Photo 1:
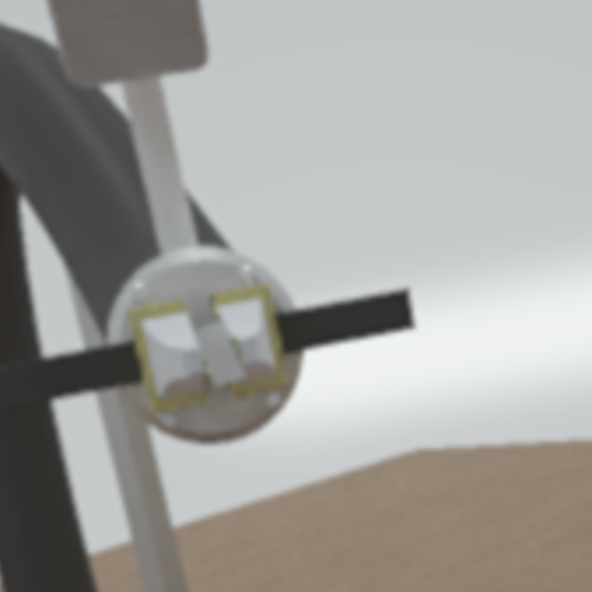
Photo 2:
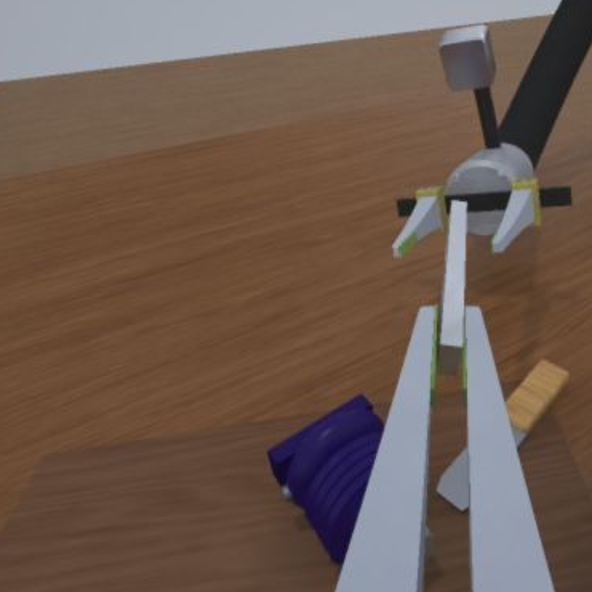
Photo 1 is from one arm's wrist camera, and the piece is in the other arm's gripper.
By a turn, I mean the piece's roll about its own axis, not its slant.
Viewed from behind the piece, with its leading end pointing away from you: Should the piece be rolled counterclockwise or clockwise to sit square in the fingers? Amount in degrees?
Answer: counterclockwise, 9°
